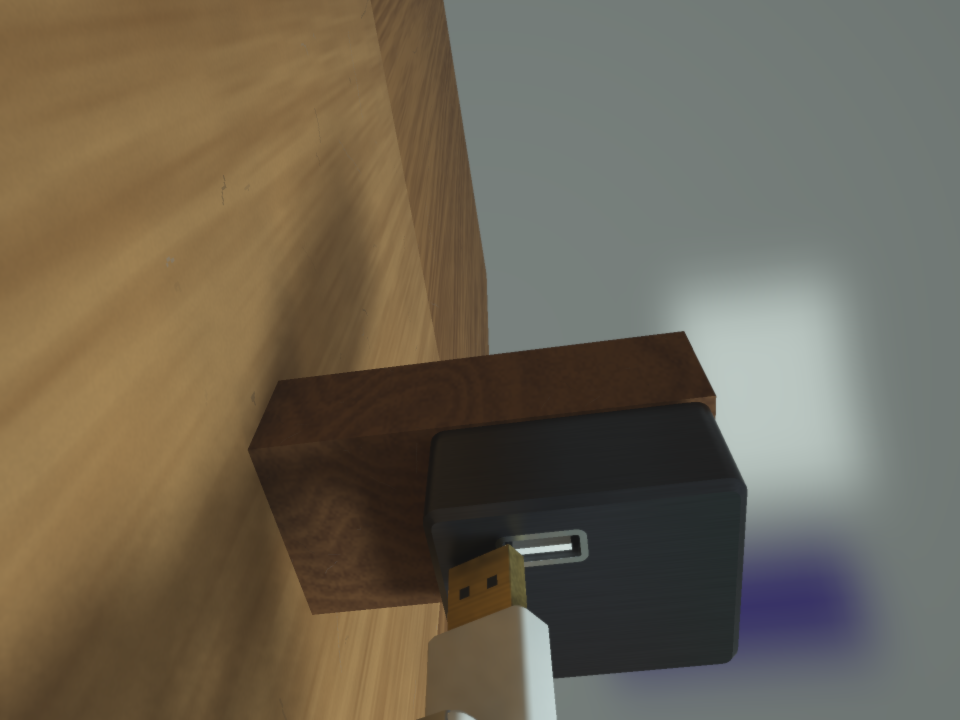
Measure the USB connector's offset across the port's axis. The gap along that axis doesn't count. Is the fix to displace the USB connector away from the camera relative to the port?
No

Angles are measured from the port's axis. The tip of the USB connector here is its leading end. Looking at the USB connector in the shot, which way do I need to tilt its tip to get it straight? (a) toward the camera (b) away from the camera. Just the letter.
b

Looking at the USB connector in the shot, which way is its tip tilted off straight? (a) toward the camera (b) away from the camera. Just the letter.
a

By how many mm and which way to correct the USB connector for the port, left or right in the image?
9 mm right

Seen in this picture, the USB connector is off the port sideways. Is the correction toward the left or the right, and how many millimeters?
Toward the right, 9 mm

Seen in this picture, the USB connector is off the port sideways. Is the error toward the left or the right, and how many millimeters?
Toward the left, 9 mm

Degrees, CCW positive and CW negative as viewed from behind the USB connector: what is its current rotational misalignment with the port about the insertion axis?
27°

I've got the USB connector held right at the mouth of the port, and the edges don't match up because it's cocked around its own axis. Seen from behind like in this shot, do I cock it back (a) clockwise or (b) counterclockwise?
a
